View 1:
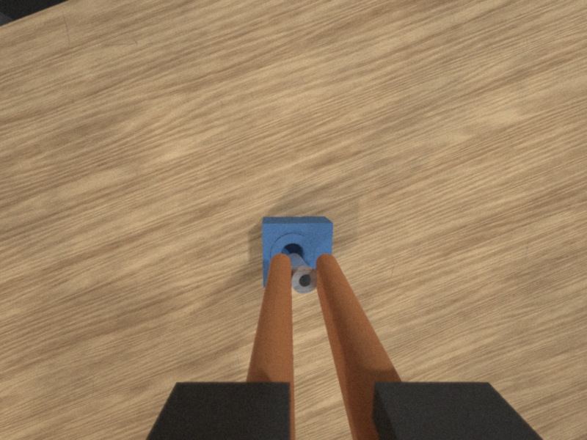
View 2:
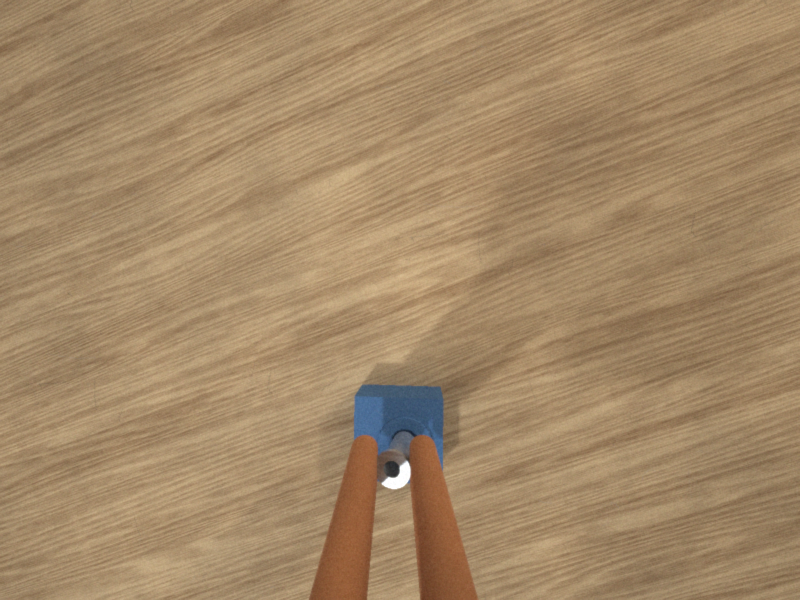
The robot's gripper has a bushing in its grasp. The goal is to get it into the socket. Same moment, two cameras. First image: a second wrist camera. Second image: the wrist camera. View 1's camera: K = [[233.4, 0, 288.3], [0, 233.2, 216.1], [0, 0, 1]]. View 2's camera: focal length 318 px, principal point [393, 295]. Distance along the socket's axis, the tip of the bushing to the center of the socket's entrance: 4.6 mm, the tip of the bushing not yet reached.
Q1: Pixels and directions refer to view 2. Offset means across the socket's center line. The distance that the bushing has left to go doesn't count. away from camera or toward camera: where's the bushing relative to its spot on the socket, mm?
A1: toward camera, 3 mm

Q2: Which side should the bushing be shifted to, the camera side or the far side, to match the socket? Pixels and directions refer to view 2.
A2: The far side, 3 mm.

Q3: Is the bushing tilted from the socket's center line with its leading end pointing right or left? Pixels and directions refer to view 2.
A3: Right

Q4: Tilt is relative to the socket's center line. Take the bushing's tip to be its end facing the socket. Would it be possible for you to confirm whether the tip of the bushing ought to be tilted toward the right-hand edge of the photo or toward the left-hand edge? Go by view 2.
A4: It ought to be tilted toward the left-hand edge.

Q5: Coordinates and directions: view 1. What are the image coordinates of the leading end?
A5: [293, 261]

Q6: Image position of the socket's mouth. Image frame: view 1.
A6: [292, 254]

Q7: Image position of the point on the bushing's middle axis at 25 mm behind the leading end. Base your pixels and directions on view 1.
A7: [304, 279]

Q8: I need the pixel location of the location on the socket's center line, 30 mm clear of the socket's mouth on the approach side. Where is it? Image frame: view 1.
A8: [297, 274]

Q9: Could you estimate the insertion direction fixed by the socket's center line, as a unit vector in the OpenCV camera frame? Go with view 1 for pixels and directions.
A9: [-0.08, -0.19, 0.98]

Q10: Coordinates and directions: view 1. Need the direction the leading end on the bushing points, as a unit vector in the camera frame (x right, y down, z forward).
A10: [-0.24, -0.20, 0.95]

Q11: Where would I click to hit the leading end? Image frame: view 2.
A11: [404, 443]

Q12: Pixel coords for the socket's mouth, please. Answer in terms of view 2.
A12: [404, 445]

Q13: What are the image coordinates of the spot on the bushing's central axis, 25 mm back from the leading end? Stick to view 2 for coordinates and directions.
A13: [392, 467]

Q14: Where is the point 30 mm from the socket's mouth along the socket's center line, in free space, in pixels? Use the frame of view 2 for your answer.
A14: [401, 477]

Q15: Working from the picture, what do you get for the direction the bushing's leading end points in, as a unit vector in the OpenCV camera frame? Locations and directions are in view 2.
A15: [0.24, 0.02, 0.97]

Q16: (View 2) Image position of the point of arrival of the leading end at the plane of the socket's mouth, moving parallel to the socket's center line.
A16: [405, 439]

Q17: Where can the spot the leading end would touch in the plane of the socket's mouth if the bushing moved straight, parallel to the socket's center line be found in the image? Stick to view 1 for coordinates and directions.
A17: [292, 259]

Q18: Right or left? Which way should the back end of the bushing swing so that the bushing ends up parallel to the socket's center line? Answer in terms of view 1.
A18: Left

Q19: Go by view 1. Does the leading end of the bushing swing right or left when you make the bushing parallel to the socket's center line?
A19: Right

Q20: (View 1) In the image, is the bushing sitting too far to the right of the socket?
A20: No

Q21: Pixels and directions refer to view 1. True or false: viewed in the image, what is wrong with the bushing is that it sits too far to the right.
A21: False

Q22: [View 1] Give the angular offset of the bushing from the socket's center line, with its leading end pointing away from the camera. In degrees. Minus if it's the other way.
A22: -3

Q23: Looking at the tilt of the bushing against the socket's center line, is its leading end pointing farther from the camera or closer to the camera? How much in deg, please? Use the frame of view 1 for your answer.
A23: Closer, 3°
